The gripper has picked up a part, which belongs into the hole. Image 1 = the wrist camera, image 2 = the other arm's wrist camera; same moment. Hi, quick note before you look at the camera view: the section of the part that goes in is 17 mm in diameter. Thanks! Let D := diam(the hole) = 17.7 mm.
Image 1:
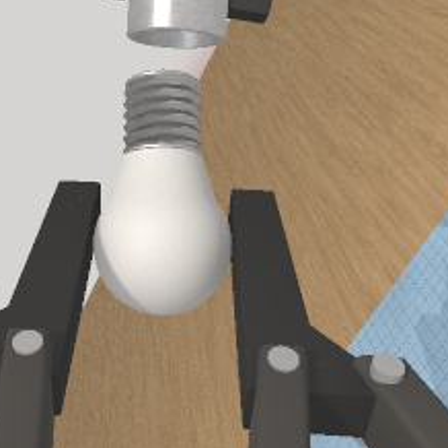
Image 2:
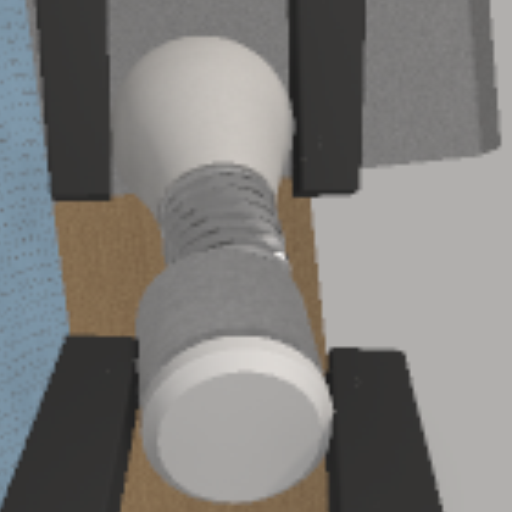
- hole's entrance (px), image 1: (176, 39)
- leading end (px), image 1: (162, 83)
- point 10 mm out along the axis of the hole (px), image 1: (173, 86)
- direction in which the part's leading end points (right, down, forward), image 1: [0.01, -0.97, 0.24]
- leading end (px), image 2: (232, 293)
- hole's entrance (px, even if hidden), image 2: (220, 321)
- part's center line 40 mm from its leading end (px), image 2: (197, 111)
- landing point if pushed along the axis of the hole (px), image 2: (239, 331)
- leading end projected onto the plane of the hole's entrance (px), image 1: (164, 40)

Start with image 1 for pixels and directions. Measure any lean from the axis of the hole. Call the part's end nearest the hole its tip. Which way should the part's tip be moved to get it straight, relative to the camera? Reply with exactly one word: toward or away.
toward

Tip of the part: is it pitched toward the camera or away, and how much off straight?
Away, 15°

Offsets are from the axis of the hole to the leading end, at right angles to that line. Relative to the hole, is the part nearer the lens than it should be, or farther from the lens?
Farther

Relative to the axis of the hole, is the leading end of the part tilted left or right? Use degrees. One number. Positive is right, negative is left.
-3

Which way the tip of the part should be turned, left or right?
It should be turned to the right.
